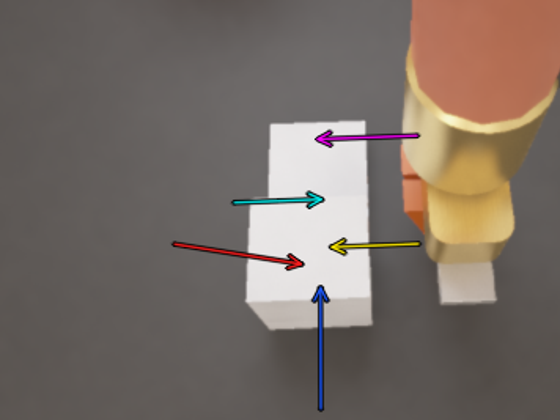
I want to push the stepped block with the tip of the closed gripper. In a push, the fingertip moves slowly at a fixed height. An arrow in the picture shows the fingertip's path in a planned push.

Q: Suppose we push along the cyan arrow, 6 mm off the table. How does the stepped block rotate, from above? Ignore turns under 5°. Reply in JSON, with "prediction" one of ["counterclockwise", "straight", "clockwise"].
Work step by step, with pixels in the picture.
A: The push goes from [234, 202] to [321, 199].
In the picture, it goes mostly right.
The center of mass is at [316, 241]. Projected to the push's height, it's at [319, 252].
The push's line passes above the center of mass.
Pushing right, above the center of mass, turns it clockwise.
Answer: {"prediction": "clockwise"}
